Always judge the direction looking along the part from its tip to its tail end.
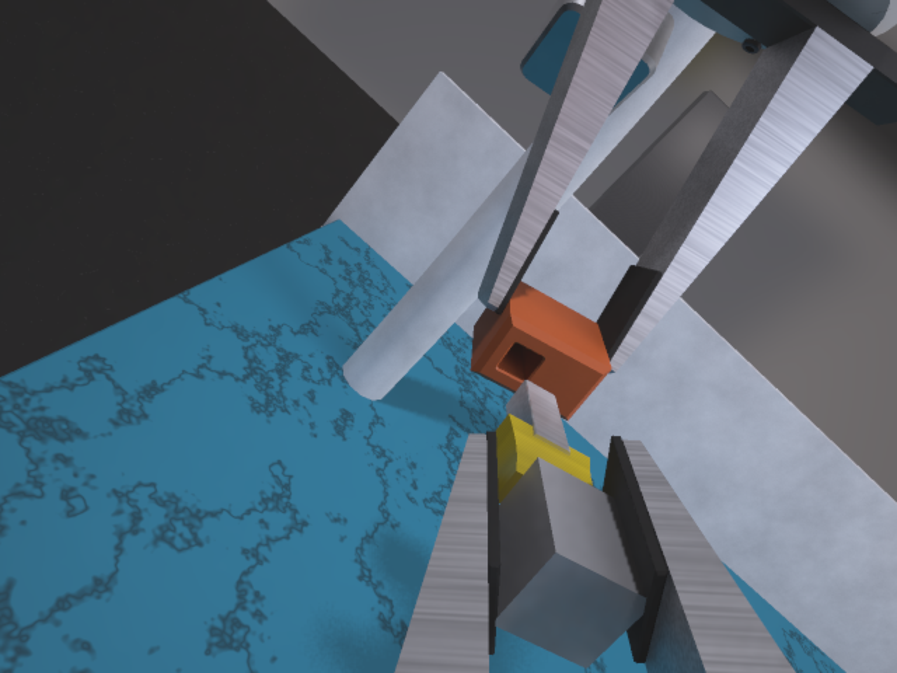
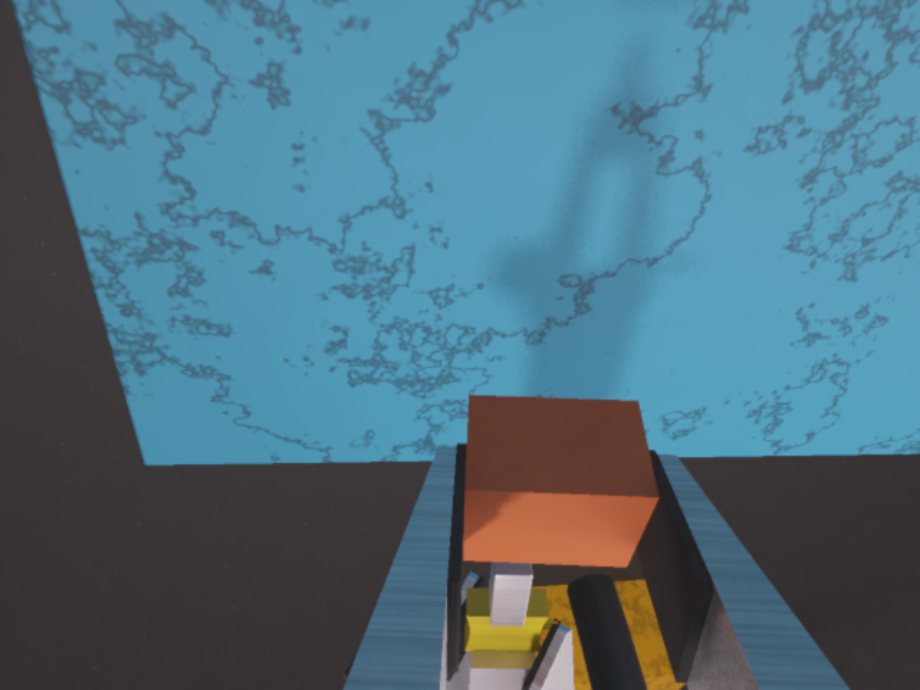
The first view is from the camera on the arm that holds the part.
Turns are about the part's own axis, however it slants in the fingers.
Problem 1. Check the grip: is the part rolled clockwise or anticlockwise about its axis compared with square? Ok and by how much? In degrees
30° anticlockwise
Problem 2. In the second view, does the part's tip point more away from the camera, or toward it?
toward
